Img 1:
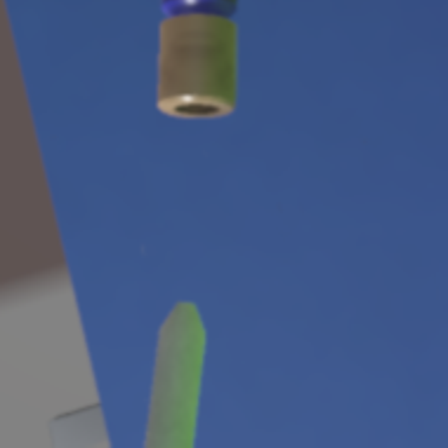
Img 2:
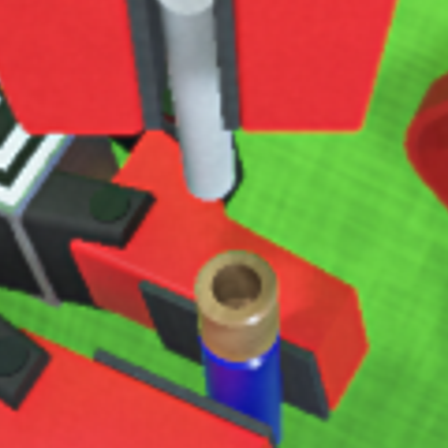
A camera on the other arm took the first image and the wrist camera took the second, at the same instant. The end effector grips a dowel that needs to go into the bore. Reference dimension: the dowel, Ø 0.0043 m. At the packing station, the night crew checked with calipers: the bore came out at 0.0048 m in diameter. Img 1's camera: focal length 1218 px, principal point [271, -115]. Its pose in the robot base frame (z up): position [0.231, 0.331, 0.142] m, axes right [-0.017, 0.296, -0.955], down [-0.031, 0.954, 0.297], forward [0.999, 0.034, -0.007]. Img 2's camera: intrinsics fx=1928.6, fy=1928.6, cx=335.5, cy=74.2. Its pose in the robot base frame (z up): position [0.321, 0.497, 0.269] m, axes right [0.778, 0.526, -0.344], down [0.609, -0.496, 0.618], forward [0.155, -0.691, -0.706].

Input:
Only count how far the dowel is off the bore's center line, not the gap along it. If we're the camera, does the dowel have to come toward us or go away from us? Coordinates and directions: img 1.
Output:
away from us
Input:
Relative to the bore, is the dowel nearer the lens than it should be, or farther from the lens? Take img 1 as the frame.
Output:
Nearer
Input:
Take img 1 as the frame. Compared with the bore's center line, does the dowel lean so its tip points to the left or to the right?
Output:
Right
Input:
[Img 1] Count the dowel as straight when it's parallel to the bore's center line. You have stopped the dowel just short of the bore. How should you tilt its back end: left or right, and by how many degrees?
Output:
Right, 5.6°
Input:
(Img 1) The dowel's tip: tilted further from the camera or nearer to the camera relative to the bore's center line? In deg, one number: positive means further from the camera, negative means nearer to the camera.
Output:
-3.7
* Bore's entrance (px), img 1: [196, 109]
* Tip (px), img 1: [186, 302]
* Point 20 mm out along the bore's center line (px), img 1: [191, 315]
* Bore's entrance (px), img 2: [236, 285]
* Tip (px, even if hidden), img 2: [210, 187]
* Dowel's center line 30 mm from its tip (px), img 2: [193, 36]
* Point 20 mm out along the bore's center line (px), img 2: [229, 186]
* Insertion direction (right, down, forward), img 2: [-0.01, 0.52, 0.85]
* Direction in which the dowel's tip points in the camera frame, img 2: [-0.02, 0.42, 0.91]
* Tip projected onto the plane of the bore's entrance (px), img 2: [218, 282]
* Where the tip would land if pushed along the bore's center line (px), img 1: [191, 105]
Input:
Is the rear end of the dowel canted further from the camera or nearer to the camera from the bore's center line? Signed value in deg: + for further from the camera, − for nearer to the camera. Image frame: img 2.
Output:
-6.7
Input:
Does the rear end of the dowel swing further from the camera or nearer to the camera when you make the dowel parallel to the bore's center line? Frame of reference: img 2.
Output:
Further
